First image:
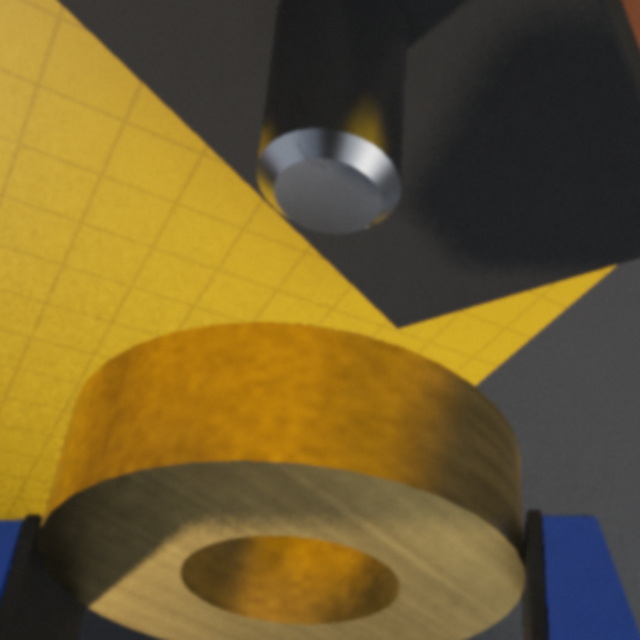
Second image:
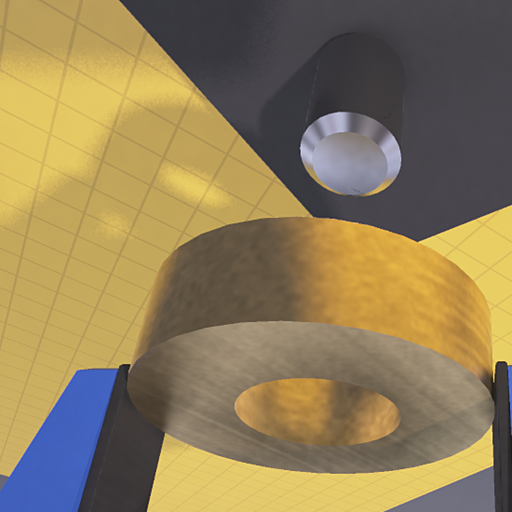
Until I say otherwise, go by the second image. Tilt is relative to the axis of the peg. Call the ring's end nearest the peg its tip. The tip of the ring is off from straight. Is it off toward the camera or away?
toward
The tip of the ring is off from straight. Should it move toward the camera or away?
away
